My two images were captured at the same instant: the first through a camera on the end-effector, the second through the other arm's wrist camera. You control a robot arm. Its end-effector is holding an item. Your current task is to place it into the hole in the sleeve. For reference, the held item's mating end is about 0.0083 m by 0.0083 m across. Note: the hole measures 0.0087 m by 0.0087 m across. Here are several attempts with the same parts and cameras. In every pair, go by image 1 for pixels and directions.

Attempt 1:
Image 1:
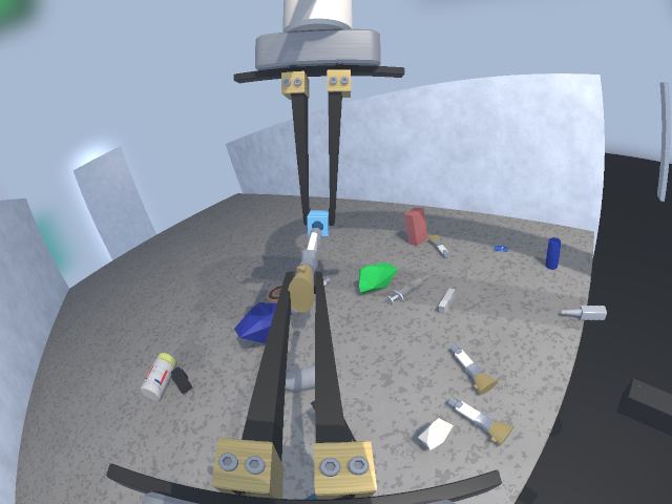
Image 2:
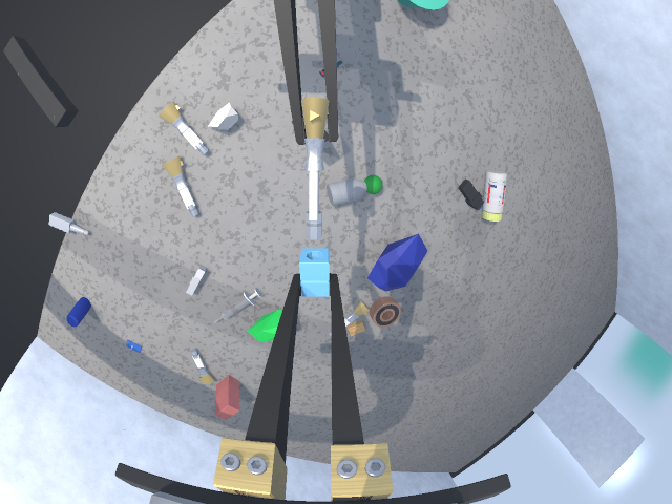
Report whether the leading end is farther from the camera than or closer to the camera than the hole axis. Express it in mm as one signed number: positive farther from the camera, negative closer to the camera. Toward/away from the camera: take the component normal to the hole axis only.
1.3
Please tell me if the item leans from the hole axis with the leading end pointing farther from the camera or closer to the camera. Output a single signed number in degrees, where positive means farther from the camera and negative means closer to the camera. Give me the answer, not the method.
-10
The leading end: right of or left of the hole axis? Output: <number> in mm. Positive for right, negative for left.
0.5

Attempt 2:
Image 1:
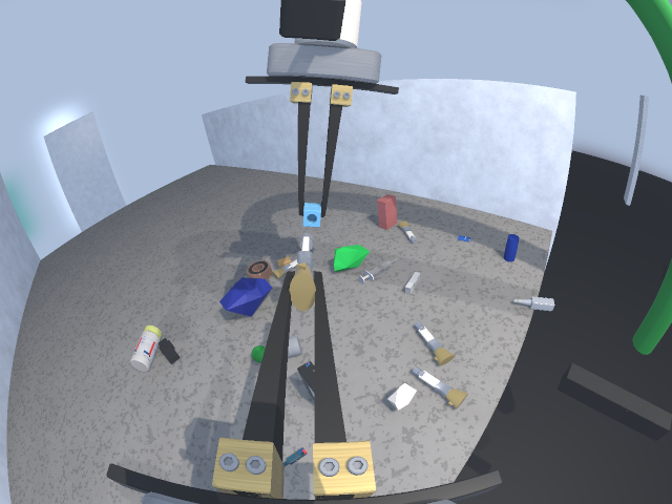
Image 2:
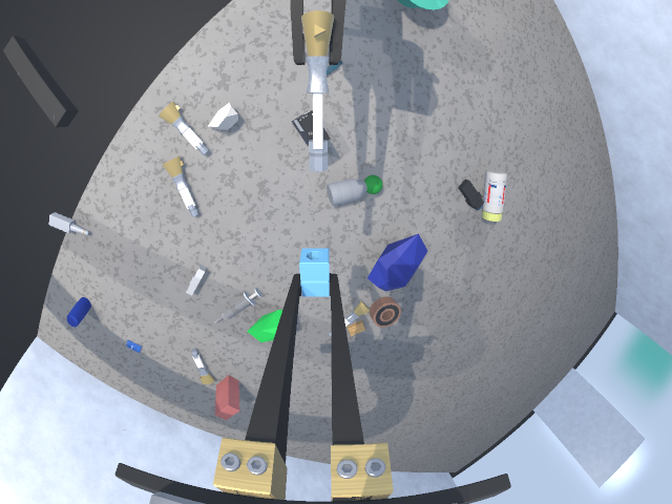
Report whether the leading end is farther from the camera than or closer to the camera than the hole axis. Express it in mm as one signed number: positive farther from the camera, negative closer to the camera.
-2.4
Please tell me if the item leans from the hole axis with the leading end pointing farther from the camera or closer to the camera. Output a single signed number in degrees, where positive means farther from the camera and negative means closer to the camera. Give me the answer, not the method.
0
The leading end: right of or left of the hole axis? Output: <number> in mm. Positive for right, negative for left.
-3.1

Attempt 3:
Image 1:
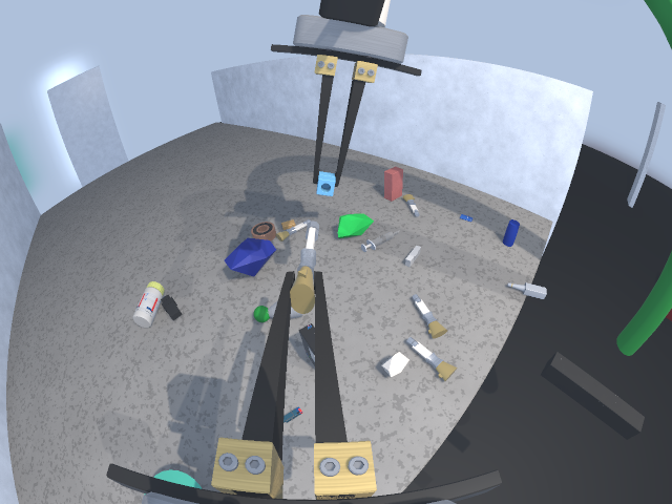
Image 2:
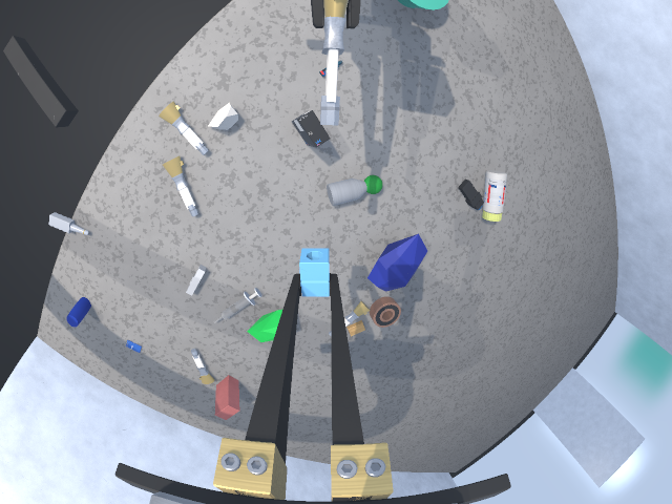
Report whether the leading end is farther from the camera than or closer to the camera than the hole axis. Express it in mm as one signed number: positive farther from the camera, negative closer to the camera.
3.0
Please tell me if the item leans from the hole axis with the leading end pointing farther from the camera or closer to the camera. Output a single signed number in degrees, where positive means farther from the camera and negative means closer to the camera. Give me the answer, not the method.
-5
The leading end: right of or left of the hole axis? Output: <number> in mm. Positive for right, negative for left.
-8.5

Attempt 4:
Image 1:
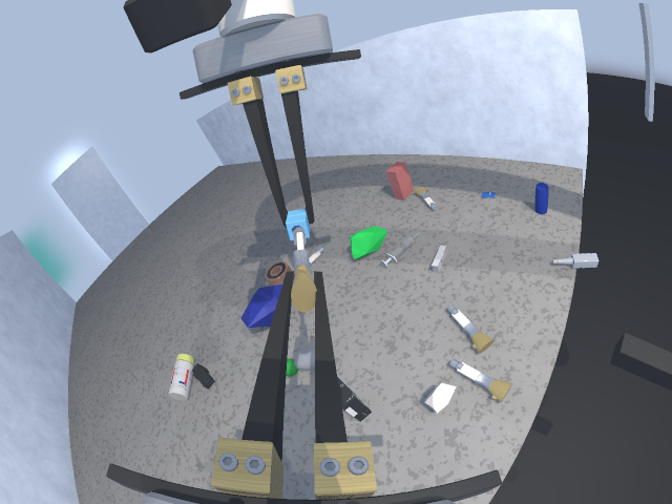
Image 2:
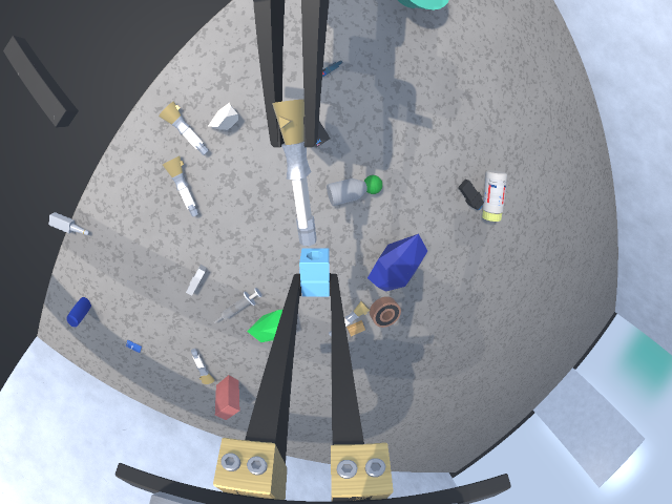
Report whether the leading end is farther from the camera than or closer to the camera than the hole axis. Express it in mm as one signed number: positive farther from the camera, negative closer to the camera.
-4.5
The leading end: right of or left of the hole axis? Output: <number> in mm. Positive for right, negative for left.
1.4

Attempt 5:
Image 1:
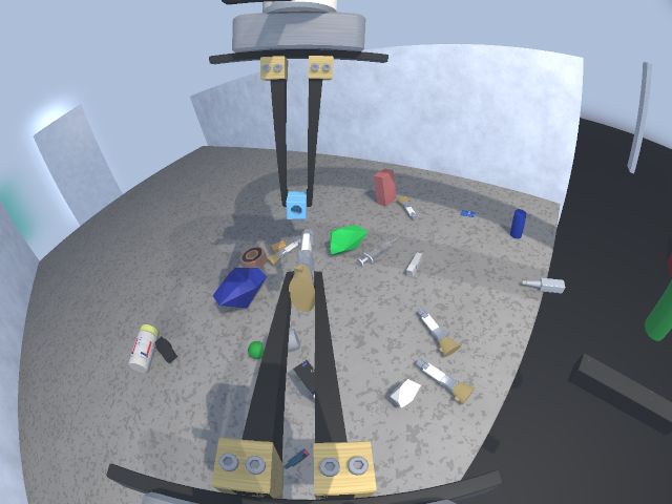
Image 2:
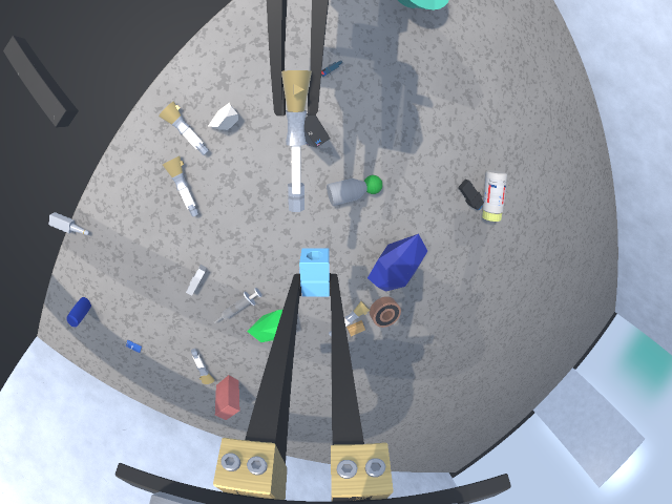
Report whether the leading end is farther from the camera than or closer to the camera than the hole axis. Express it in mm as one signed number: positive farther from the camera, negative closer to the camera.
7.1
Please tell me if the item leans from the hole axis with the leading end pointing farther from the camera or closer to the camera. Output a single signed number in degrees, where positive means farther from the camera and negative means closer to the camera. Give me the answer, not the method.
1
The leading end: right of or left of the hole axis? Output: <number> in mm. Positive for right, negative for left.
10.0

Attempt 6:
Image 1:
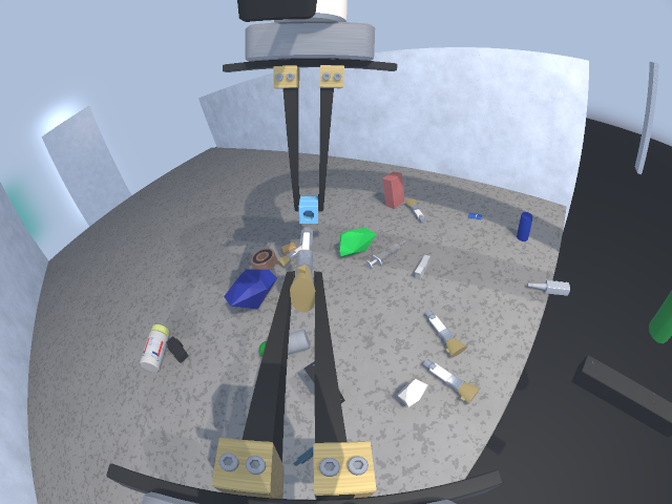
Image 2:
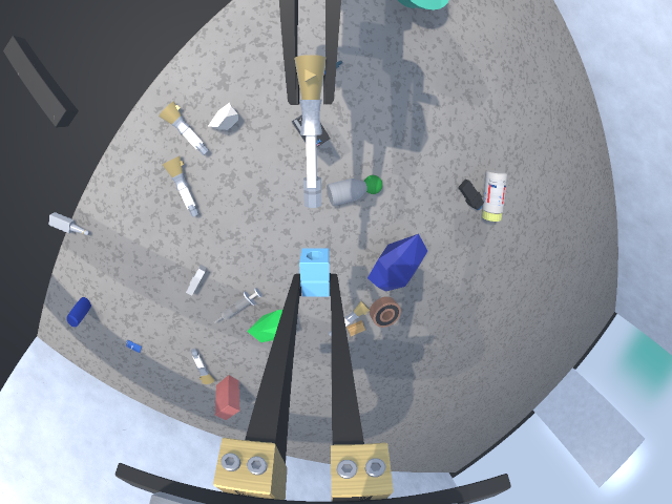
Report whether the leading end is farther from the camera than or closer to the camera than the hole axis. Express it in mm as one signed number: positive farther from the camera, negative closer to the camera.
0.0
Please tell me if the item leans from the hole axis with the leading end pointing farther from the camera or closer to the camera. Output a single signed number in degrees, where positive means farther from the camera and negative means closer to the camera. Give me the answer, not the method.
0
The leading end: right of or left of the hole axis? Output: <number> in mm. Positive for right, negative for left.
0.0
